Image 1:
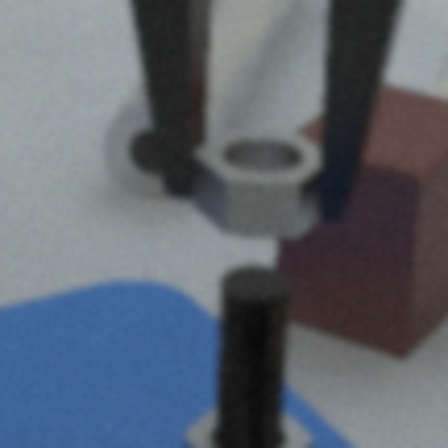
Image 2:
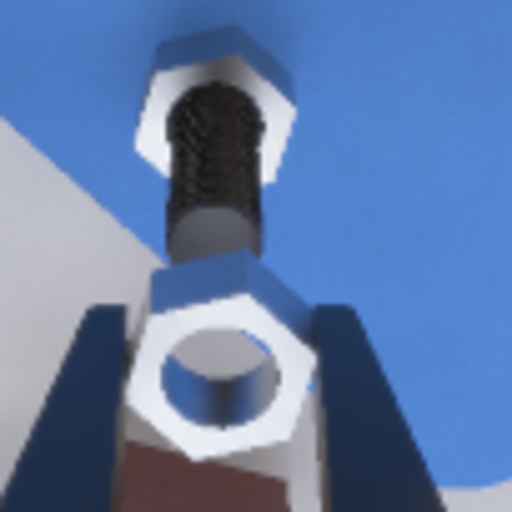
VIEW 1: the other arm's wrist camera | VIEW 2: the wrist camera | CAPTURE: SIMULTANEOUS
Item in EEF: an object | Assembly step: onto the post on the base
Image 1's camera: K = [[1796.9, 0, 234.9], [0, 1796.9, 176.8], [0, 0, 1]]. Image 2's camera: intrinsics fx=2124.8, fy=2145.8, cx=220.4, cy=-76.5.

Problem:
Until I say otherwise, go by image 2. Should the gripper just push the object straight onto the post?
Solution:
Not yet. Move the object 3 mm toward the viewer. Then slide it straight on.
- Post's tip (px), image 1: (255, 280)
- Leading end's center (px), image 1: (260, 211)
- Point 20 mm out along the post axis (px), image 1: (262, 112)
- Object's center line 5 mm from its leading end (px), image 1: (261, 170)
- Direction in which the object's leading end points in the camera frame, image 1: [-0.03, 0.90, 0.44]
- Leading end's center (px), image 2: (220, 328)
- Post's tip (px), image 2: (214, 247)
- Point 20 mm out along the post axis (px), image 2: (213, 392)
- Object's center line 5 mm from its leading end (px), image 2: (220, 364)
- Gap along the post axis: 7 mm
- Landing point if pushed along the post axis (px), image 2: (220, 281)
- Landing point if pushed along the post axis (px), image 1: (257, 266)

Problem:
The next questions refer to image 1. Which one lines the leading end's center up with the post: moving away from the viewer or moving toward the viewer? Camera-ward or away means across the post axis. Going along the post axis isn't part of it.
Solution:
Toward

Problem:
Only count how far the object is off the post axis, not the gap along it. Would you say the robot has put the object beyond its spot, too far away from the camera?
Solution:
Yes
